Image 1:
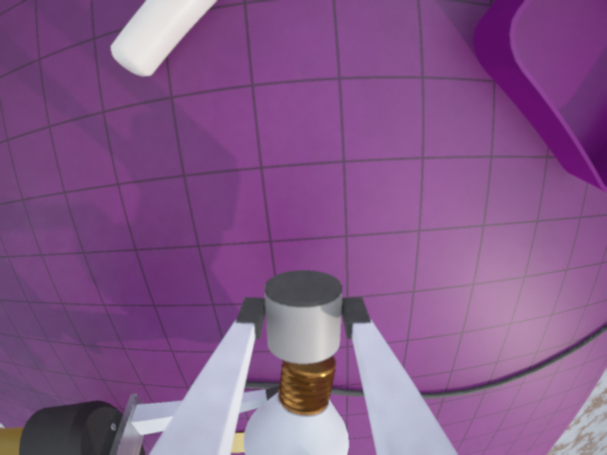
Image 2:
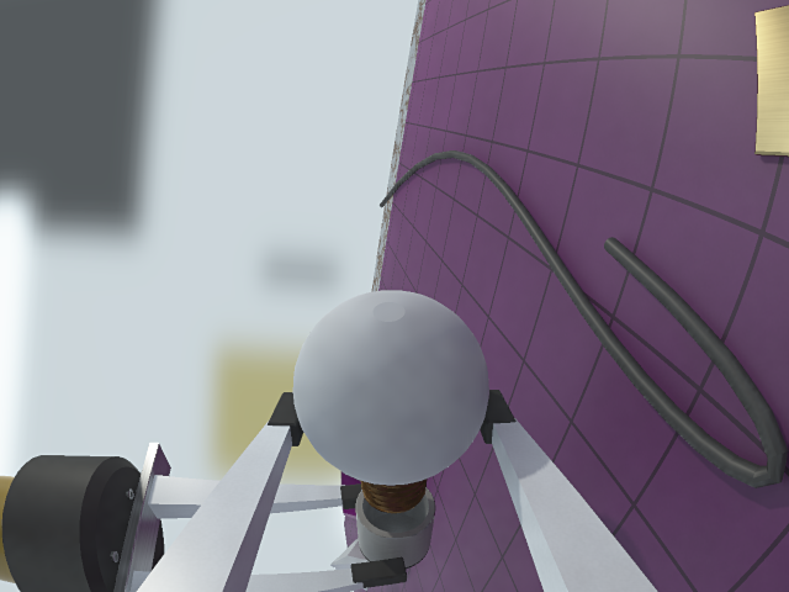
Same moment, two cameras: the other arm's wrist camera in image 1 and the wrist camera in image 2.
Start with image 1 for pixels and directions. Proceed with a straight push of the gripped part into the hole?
No. Tilt the gripped part's tail end 7° right and 3° away from the camera, pivoting on its leading end. Move the gripped part 3.0 mm left. Then slide it straight in.
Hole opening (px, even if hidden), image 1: (303, 342)
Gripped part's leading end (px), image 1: (310, 358)
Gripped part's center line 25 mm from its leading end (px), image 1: (303, 398)
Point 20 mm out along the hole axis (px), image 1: (303, 375)
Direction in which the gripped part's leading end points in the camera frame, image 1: [0.12, -0.97, -0.21]
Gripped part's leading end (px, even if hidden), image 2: (394, 486)
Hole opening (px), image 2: (395, 505)
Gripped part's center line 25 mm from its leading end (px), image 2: (393, 452)
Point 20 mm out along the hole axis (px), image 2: (396, 475)
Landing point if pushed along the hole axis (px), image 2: (393, 499)
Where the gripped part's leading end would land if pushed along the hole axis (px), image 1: (310, 342)
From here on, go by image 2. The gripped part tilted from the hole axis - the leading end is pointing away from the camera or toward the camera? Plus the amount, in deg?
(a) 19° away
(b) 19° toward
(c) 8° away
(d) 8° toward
c
